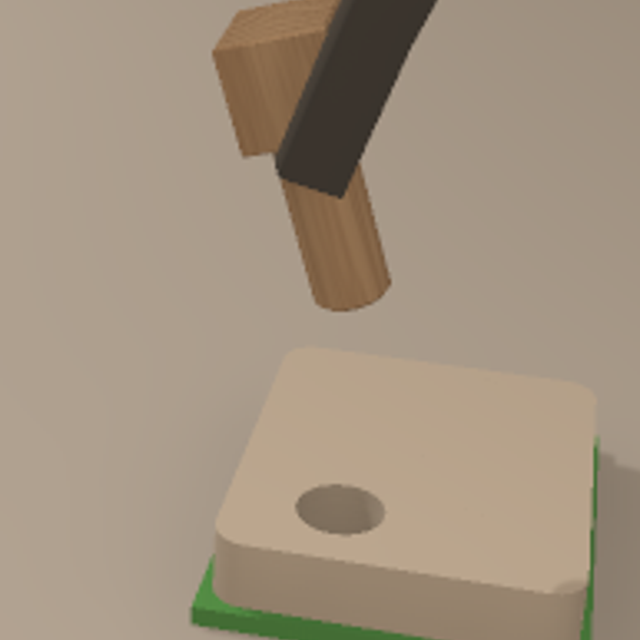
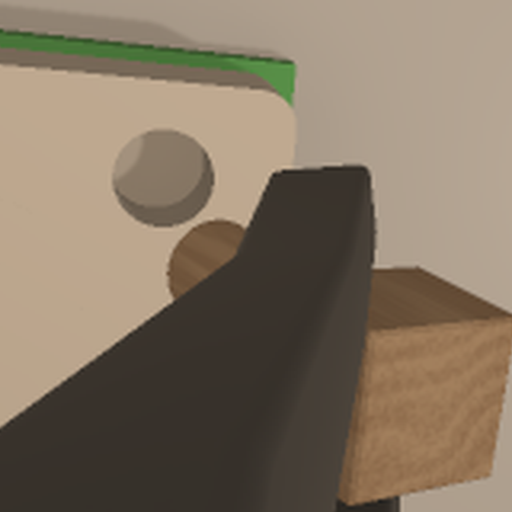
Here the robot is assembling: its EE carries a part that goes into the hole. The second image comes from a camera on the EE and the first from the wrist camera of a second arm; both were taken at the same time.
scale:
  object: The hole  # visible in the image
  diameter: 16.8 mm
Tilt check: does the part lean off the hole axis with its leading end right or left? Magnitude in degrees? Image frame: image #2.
Left, 17 degrees
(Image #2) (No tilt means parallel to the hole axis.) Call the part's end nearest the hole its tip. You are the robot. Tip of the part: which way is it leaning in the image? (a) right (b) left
b
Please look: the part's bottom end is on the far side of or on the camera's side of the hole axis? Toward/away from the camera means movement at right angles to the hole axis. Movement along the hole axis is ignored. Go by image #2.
Camera's side
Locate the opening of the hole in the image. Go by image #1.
(340, 509)
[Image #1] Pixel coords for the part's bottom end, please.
(353, 294)
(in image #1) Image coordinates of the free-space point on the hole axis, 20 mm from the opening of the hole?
(347, 416)
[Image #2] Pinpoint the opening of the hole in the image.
(164, 179)
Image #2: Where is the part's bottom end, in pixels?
(211, 267)
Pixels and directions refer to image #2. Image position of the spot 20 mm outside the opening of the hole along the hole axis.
(181, 217)
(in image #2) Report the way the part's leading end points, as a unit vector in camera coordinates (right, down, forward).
[-0.58, -0.38, 0.72]
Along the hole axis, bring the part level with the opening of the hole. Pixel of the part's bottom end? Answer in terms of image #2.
(167, 172)
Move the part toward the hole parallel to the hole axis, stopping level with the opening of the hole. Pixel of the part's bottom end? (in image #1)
(337, 512)
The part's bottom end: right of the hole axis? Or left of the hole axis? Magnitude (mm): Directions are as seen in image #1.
Left, 0.6 mm
